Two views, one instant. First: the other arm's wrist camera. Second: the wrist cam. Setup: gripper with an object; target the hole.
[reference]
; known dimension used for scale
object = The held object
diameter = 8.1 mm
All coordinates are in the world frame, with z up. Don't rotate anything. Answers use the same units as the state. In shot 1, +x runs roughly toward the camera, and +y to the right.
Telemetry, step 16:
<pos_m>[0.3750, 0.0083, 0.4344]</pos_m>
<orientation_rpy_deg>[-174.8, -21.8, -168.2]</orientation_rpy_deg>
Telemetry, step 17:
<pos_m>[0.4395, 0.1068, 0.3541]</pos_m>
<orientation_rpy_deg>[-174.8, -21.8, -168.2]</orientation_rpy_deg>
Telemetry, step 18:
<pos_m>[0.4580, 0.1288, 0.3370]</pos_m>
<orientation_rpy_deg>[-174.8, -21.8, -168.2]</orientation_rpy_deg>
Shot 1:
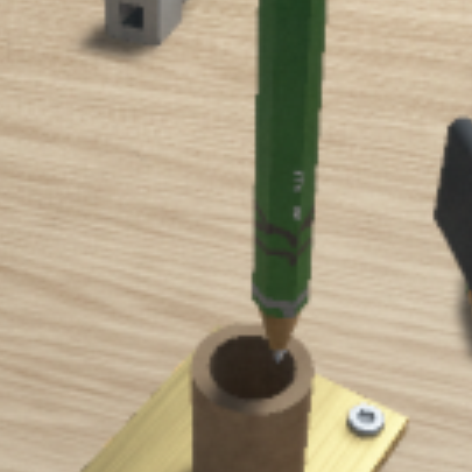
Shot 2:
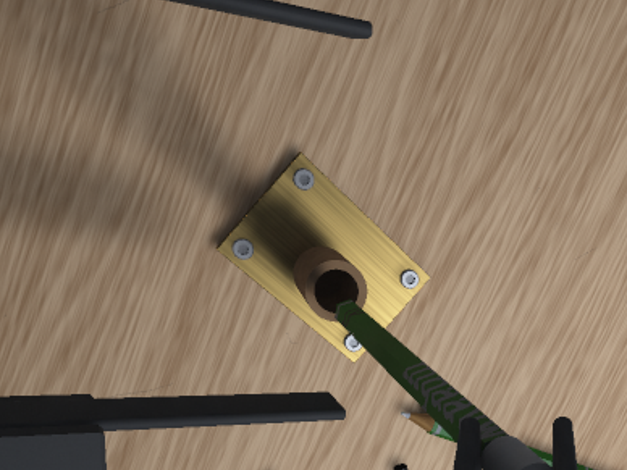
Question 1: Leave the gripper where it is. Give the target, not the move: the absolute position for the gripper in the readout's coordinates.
[0.4580, 0.1288, 0.3370]

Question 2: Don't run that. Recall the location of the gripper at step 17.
[0.4395, 0.1068, 0.3541]
